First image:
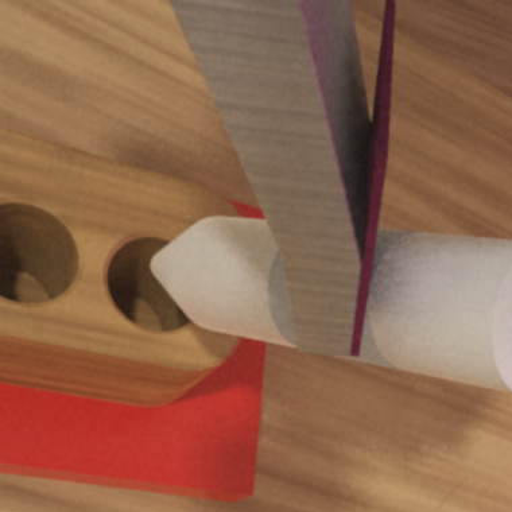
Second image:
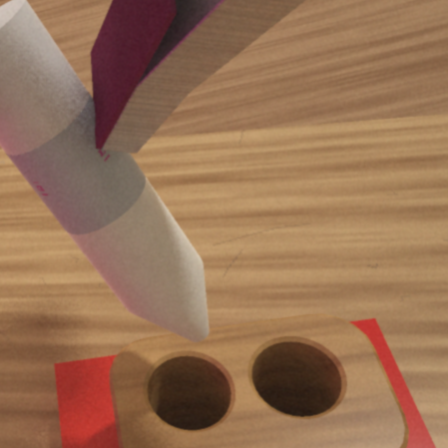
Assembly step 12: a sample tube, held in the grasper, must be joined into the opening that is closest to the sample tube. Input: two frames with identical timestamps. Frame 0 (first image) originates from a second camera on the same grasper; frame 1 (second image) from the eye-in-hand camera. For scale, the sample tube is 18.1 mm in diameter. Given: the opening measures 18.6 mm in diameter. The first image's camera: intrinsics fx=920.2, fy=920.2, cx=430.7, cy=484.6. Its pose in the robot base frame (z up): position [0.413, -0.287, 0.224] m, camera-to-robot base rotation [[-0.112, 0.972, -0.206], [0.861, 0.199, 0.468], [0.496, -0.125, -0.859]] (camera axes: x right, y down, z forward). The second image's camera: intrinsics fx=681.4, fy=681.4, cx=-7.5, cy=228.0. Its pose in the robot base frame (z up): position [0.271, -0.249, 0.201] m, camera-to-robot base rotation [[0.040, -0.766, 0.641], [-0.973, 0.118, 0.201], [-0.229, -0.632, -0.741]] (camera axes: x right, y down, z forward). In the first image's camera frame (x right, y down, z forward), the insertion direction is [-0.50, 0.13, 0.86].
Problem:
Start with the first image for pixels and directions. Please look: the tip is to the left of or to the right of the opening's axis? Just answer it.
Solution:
left
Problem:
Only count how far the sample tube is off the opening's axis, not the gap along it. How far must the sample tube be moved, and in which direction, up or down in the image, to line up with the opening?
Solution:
3 mm up
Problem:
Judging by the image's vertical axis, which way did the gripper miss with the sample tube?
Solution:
Down
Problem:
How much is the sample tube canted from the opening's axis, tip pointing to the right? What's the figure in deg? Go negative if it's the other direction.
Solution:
-22
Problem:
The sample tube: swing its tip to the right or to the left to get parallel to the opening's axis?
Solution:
right
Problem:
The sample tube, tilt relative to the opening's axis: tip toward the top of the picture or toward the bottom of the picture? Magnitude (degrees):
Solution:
18° up
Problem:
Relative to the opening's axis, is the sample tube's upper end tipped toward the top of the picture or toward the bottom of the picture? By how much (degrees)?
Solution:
18° down
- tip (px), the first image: [162, 265]
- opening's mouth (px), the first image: [158, 282]
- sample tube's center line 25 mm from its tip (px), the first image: [254, 279]
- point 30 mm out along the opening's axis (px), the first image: [203, 224]
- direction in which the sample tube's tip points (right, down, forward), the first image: [-0.76, -0.23, 0.61]
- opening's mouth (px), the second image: [188, 390]
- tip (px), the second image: [199, 333]
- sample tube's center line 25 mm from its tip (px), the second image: [140, 252]
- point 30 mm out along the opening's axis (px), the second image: [185, 320]
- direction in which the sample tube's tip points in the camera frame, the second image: [0.59, 0.71, 0.40]
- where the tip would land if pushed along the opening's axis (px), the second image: [199, 373]
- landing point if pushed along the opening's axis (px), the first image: [138, 297]
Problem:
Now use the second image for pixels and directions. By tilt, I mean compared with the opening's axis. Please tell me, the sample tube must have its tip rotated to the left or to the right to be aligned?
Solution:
To the left.
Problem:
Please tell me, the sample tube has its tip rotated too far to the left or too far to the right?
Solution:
Too far to the right.
